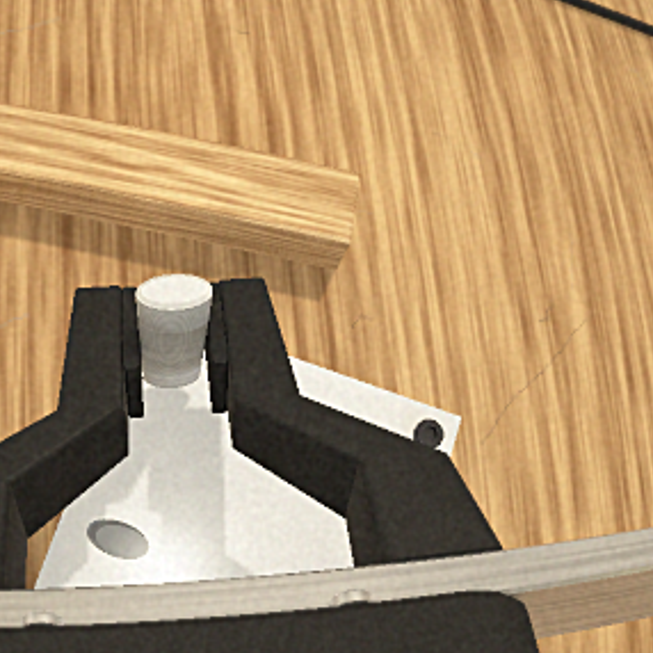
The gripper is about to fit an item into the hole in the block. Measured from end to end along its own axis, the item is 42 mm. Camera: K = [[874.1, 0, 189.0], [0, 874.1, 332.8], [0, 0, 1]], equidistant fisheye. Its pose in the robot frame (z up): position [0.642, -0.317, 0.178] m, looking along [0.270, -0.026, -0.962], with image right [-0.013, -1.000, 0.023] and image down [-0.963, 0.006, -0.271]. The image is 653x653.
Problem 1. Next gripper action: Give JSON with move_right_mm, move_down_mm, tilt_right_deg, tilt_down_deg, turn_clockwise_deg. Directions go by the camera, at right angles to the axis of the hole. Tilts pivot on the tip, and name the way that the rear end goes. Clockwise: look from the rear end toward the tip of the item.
{"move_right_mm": -9.4, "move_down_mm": 28.7, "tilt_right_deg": 0, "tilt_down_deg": 3, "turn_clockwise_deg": 24}

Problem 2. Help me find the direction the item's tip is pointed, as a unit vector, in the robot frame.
[-0.05, 0.01, -1.00]

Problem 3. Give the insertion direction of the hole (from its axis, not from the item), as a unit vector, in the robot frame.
[0.00, 0.00, -1.00]

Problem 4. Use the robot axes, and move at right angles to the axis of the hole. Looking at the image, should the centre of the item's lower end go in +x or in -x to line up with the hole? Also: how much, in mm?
-x, 29 mm
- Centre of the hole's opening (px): [117, 539]
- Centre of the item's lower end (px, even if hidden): [171, 375]
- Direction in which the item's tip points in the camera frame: [-0.03, 0.32, 0.95]

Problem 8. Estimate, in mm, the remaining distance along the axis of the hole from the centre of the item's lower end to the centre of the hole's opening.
Can't tell exactly from nearly end-on: about 0 to 14 mm. A look from the side would help.
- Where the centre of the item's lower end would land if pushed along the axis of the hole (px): [171, 382]
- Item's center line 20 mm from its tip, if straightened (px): [171, 346]
